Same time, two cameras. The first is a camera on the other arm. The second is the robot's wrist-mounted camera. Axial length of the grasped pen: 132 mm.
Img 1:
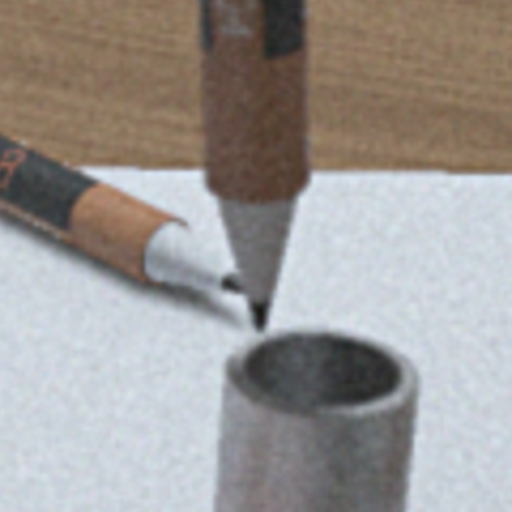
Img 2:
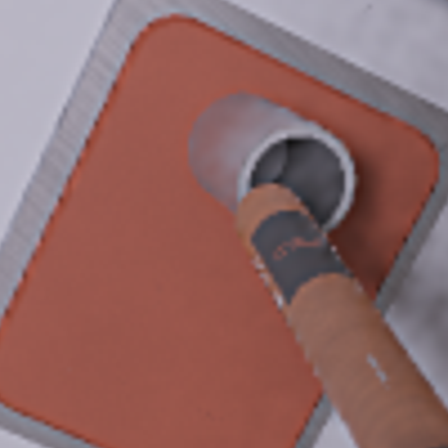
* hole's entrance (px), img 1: (322, 369)
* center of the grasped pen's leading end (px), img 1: (260, 331)
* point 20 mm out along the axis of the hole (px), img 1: (343, 156)
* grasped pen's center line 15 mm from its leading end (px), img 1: (256, 176)
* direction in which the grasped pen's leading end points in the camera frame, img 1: [0.03, 0.87, 0.48]
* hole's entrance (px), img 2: (296, 186)
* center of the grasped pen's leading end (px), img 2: (251, 191)
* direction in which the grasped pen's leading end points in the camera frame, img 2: [-0.02, -0.45, 0.89]
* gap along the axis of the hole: 1.3 mm
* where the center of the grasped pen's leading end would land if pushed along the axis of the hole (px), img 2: (249, 189)
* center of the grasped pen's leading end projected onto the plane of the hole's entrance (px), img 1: (259, 344)
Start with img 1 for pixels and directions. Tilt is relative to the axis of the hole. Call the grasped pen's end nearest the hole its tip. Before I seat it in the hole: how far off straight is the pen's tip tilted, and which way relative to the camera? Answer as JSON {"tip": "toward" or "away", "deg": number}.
{"tip": "away", "deg": 2}
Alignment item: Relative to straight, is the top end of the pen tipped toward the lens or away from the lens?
The top end is tipped 2° toward the lens.
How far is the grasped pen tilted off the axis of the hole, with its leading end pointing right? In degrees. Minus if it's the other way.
5
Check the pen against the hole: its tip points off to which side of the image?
Right
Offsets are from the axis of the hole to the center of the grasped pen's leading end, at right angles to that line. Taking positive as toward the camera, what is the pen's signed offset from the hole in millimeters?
-3.6 mm
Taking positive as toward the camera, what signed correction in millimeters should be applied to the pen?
+3.6 mm
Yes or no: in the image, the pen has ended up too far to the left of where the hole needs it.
Yes
